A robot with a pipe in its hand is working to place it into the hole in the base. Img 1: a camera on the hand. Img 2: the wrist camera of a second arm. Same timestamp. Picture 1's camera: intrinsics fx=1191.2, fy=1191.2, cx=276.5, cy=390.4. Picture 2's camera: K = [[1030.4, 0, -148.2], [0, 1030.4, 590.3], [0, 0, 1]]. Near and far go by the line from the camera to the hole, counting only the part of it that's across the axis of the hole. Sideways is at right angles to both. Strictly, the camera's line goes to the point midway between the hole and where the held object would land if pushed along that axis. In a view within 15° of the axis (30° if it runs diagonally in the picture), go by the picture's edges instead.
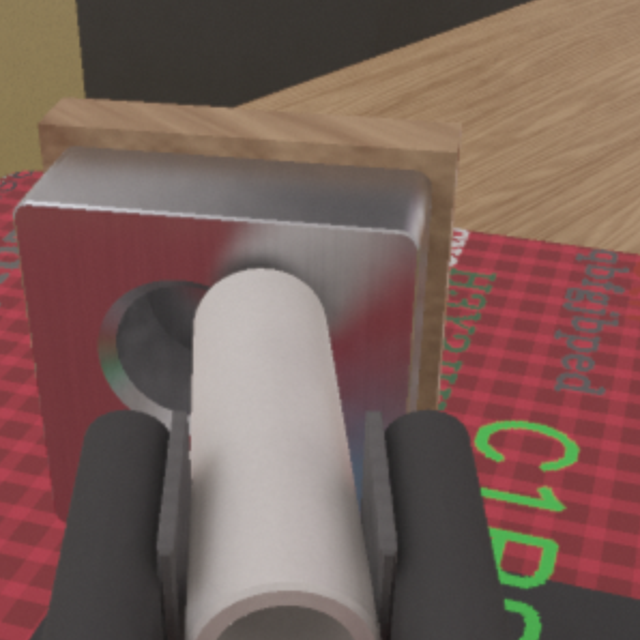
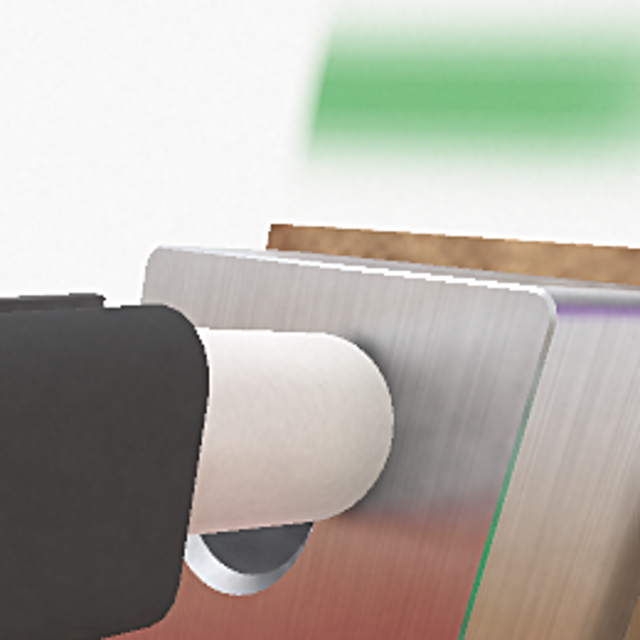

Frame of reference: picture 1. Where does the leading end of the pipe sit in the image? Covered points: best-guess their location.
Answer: [260, 328]
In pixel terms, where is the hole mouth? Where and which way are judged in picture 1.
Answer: [186, 360]
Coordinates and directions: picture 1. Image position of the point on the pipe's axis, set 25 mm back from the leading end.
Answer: [267, 433]
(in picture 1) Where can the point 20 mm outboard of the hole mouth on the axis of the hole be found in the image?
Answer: [145, 445]
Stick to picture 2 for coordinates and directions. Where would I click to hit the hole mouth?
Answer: [233, 476]
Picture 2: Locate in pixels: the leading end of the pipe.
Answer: [303, 429]
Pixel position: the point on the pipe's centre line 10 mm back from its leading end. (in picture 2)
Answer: [232, 431]
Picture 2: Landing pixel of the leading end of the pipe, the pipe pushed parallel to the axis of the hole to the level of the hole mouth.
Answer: [322, 428]
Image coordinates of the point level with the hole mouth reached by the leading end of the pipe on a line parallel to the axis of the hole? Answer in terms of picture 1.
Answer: [263, 320]
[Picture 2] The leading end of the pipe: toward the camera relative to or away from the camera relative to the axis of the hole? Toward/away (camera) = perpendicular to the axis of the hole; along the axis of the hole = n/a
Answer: toward
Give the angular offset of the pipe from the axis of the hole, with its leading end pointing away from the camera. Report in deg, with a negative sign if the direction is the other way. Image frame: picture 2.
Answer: 13.7
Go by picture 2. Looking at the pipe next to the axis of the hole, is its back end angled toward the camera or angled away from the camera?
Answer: toward
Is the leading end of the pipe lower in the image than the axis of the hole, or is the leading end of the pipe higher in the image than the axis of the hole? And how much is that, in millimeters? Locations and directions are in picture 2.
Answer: 5 mm higher
